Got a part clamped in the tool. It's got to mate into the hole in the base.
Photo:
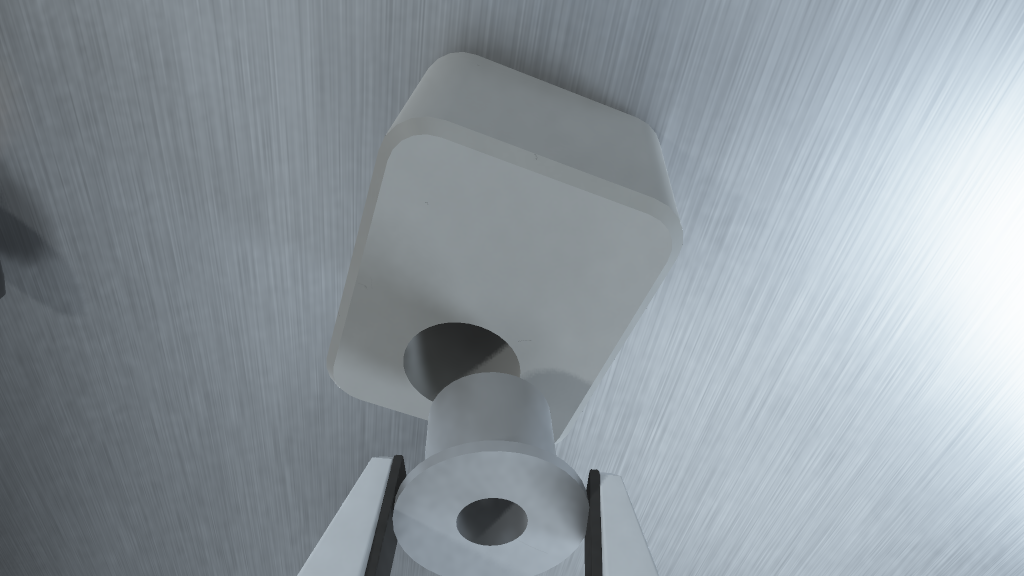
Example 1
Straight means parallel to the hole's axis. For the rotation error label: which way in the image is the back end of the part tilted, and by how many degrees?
Right, 7°
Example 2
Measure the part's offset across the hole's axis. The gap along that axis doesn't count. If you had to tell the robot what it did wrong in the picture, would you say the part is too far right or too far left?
I'd say it's too far right.
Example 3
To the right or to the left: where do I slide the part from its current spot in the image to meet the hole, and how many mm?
To the left, 6.6 mm
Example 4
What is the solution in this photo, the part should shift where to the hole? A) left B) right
A
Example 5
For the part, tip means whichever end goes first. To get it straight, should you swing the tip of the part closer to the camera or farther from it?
closer
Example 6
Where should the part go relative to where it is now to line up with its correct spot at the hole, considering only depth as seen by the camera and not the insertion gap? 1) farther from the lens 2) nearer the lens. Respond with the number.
2
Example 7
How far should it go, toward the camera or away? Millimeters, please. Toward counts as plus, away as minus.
+0.8 mm
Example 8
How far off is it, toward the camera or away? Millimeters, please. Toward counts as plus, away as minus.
-0.8 mm
